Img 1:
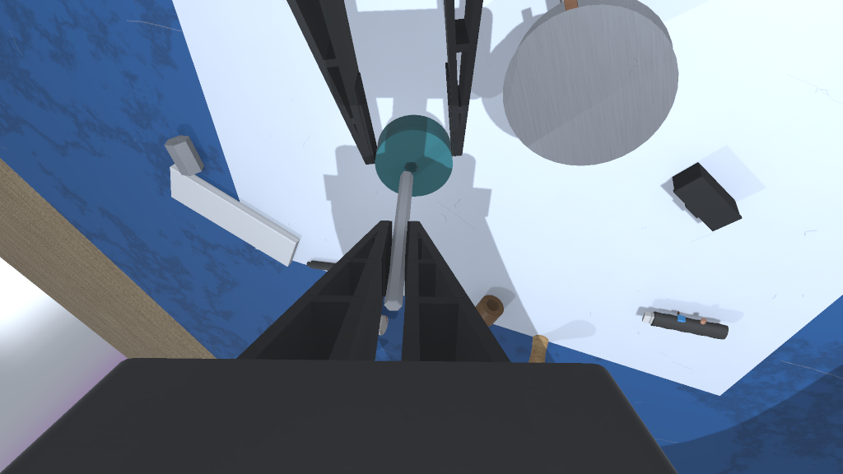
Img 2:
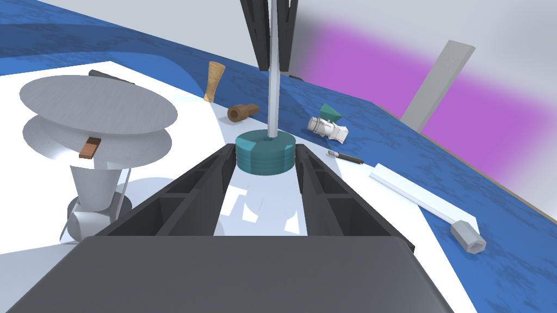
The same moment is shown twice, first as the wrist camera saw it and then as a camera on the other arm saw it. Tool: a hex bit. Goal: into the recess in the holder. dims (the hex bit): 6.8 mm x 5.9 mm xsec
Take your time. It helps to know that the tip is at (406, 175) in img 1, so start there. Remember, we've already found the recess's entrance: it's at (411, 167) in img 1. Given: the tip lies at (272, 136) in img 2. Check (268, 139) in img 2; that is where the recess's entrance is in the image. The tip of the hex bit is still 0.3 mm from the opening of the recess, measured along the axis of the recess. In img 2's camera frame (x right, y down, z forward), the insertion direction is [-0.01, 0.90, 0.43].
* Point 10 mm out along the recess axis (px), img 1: (410, 178)
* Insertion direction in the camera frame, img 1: [0.00, -0.68, 0.73]
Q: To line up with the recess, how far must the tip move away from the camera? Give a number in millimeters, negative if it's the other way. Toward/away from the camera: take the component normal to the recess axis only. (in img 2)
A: -4.3
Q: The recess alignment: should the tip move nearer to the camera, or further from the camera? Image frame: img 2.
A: Nearer
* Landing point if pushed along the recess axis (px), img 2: (272, 136)
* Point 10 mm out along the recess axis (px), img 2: (267, 124)
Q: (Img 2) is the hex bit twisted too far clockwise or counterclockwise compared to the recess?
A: clockwise
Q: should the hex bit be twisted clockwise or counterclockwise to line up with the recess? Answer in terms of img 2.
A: counterclockwise
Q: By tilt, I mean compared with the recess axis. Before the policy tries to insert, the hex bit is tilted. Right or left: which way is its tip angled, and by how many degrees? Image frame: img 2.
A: Left, 2 degrees
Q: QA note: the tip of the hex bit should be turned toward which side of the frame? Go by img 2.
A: Right
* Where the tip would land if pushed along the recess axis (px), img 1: (406, 175)
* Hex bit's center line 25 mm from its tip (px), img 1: (403, 205)
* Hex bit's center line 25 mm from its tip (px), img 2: (273, 99)
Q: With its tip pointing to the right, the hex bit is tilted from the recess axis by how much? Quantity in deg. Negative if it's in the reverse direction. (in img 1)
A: 2
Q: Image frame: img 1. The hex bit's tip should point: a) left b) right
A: a
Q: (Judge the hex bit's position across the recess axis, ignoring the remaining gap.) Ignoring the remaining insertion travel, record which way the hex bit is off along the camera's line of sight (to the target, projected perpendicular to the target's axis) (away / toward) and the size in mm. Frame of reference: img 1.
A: Away, 4.8 mm
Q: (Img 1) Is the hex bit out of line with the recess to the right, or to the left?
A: left
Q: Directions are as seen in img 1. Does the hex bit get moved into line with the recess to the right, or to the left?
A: right
